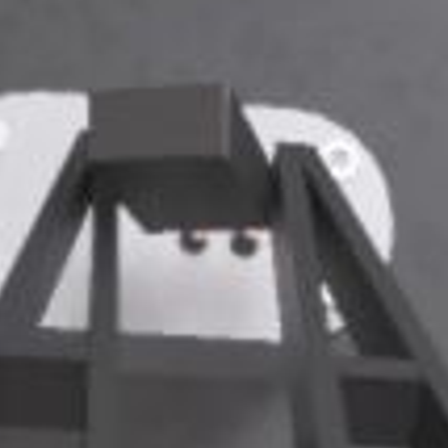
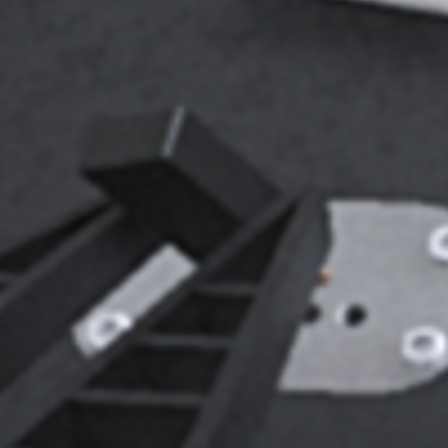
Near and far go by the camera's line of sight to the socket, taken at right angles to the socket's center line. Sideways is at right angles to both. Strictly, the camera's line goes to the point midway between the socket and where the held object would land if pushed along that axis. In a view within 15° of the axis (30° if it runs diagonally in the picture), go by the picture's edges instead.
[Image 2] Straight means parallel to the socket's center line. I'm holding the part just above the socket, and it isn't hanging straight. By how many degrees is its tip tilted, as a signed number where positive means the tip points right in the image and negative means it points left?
14°

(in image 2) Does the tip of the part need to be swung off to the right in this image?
No.

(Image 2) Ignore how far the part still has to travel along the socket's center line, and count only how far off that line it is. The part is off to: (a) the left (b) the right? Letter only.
a

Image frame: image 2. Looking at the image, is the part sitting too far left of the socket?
Yes

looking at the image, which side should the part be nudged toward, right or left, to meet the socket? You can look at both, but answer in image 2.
right

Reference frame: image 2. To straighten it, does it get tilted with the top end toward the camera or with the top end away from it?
Top toward

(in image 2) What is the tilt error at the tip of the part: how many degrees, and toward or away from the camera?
12° toward the camera

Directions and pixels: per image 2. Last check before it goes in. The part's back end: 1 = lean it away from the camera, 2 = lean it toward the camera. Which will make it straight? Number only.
2

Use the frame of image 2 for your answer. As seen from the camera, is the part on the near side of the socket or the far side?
near

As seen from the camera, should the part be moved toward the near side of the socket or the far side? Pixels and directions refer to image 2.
far
